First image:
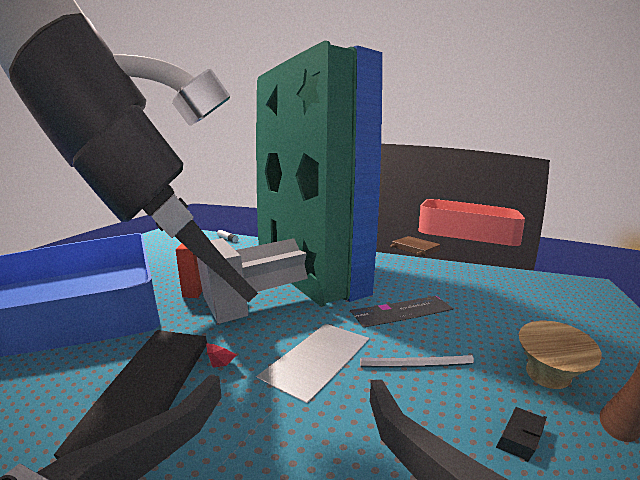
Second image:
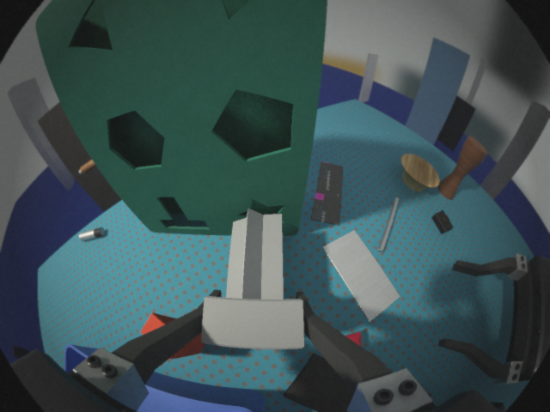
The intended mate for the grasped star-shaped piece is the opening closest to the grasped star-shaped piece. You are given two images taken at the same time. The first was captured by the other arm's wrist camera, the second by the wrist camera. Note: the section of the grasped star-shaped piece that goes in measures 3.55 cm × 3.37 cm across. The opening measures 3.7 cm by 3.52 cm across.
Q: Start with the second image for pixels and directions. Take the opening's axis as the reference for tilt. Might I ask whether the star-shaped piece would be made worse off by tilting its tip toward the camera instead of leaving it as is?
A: Yes
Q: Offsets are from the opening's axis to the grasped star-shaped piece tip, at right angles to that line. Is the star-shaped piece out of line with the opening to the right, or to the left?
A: left
